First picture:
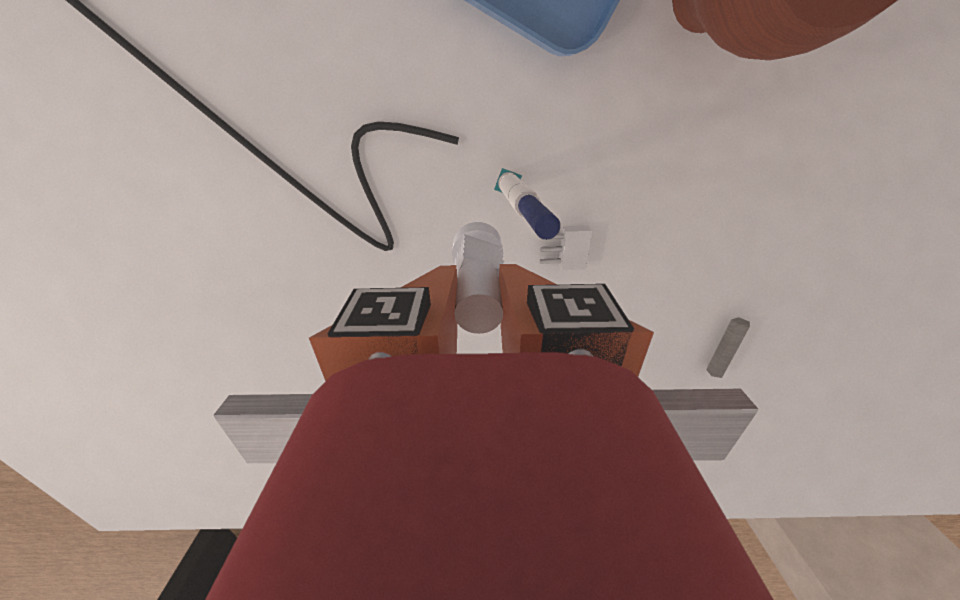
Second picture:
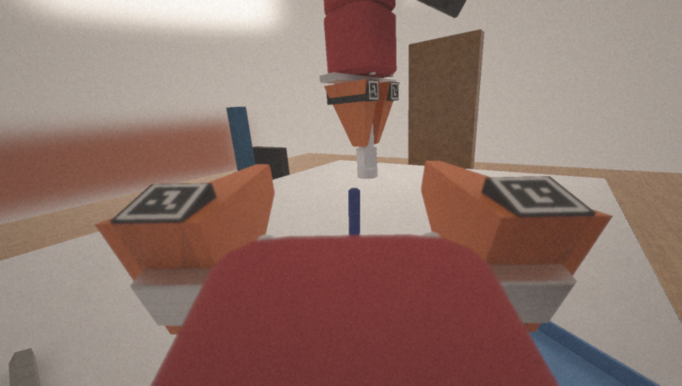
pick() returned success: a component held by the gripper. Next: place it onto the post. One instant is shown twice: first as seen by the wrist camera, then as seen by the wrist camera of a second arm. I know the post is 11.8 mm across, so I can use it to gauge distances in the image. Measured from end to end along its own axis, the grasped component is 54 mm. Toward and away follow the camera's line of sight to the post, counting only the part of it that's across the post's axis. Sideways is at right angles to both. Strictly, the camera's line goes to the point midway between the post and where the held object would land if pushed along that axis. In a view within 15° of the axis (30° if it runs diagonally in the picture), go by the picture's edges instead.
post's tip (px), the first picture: (548, 228)
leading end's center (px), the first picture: (477, 245)
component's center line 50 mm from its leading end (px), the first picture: (478, 308)
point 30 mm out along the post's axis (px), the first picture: (568, 250)
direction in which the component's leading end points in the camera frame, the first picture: [0.01, -0.55, 0.83]
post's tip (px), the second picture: (354, 188)
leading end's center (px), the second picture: (367, 176)
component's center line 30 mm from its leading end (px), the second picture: (366, 148)
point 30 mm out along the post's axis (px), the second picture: (354, 158)
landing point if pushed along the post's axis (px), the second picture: (367, 179)
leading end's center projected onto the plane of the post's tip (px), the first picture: (477, 243)

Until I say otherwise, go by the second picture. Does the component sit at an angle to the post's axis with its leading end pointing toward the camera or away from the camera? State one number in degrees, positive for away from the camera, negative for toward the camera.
-5

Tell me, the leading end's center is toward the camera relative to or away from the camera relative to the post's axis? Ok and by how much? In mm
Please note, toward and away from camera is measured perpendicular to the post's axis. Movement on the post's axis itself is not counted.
away, 30 mm

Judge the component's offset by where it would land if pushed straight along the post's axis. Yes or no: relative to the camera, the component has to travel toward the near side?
Yes

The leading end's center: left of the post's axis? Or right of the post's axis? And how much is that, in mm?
right, 13 mm

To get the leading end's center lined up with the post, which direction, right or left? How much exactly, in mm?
left, 13 mm

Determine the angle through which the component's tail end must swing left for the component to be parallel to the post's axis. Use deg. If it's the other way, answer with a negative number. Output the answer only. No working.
-3

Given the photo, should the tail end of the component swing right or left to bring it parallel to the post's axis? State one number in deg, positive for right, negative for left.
3

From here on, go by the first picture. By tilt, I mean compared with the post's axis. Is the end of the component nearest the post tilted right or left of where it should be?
right
